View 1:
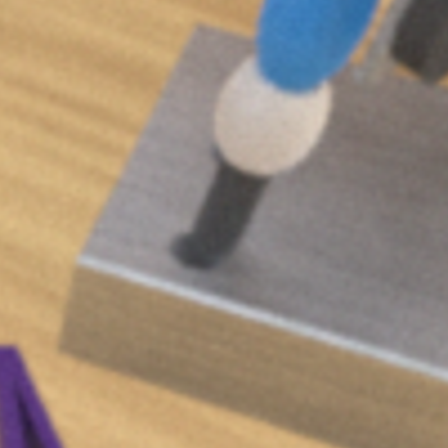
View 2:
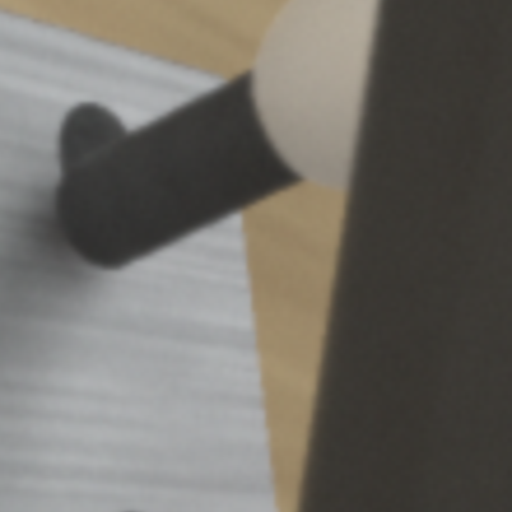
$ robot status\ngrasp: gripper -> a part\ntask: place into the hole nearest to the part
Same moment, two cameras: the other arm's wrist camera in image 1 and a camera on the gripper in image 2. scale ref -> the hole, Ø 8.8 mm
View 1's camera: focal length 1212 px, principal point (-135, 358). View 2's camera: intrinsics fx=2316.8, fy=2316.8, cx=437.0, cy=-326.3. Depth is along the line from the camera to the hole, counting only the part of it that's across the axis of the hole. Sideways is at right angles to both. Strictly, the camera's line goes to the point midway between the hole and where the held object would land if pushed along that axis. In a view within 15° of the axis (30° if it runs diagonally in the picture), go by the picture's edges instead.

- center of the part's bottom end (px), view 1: (214, 237)
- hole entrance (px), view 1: (197, 251)
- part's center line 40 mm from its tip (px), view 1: (309, 27)
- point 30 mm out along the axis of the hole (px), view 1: (248, 87)
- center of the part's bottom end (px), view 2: (96, 215)
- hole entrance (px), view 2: (101, 164)
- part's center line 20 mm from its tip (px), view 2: (324, 101)
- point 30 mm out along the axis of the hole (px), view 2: (476, 30)
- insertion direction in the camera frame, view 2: [-0.83, 0.37, 0.41]
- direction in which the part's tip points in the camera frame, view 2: [-0.77, 0.46, 0.44]
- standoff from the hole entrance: 1 mm
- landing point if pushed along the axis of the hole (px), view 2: (89, 217)
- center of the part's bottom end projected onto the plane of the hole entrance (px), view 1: (213, 239)
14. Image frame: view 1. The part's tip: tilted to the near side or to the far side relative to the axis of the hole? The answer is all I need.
far side
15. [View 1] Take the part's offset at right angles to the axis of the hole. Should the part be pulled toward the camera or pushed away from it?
pulled
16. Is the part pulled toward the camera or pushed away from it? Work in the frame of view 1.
pushed
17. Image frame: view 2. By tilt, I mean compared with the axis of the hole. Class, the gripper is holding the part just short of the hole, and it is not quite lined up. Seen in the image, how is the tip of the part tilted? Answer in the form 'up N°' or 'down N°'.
down 6°
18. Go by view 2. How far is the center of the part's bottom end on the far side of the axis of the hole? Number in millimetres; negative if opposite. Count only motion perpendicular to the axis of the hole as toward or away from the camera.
-3
